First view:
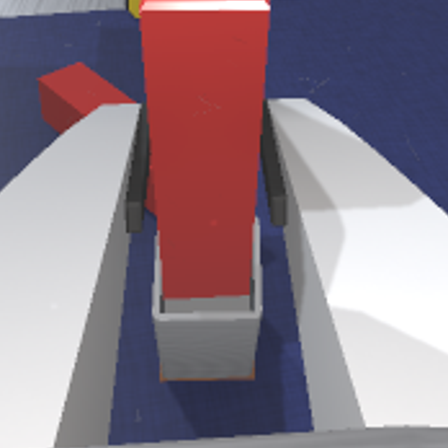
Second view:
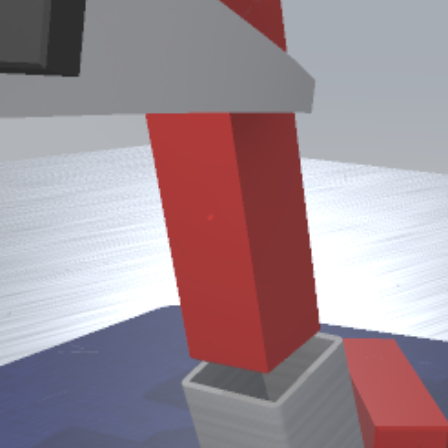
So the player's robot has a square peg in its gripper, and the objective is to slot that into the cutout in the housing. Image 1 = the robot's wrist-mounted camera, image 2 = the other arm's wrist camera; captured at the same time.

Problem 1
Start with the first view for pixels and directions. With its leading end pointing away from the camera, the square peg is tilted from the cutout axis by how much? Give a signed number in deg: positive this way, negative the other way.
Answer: -7
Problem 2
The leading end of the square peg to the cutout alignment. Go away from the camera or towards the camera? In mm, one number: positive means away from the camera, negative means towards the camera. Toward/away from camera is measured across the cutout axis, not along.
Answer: 0.1
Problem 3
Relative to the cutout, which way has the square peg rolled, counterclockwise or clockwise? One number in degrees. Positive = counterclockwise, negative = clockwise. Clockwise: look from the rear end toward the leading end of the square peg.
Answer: 2
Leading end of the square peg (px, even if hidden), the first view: [205, 260]
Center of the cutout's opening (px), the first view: [207, 265]
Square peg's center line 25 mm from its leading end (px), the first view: [205, 200]
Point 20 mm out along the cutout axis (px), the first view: [208, 230]
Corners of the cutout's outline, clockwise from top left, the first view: [163, 222], [252, 221], [255, 311], [159, 313]
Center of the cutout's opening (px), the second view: [261, 361]
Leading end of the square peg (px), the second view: [256, 347]
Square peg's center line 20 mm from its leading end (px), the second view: [242, 254]
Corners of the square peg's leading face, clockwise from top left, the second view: [197, 360], [245, 322], [315, 334], [267, 374]
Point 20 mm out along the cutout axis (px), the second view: [240, 275]
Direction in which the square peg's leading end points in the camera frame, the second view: [0.15, 0.82, 0.56]
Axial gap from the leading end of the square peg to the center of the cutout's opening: 3.3 mm
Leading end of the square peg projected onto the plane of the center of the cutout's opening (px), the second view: [259, 360]
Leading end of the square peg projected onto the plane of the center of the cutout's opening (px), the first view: [205, 265]
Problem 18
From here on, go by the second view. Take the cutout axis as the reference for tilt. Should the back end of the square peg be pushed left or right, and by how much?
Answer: Left, 5°
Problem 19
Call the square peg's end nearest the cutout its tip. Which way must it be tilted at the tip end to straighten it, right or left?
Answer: right
